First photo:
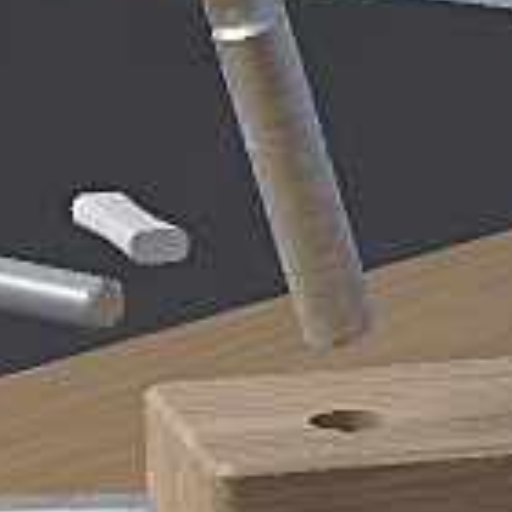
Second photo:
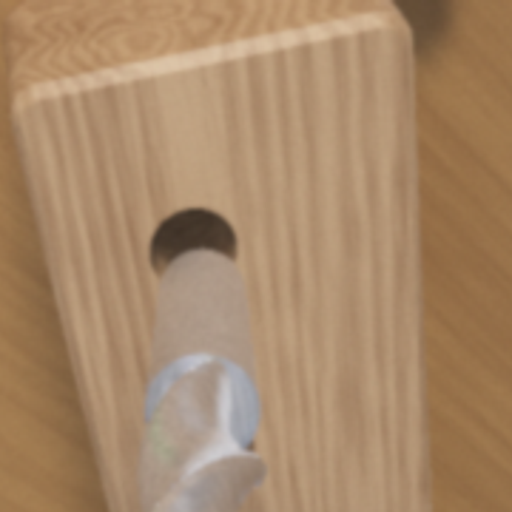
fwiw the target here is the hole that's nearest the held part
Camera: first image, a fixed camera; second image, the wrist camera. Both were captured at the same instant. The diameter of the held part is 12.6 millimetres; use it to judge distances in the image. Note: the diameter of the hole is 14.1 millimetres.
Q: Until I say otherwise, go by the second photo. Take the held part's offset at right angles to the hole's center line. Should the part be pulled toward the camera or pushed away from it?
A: pushed
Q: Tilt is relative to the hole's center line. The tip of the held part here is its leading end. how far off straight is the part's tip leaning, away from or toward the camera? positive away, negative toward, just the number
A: +17°
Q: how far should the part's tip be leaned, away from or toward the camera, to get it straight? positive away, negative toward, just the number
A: -17°
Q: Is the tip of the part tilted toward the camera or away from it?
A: away
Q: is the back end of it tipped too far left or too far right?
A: left
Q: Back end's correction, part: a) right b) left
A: a
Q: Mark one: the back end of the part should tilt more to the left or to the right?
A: right
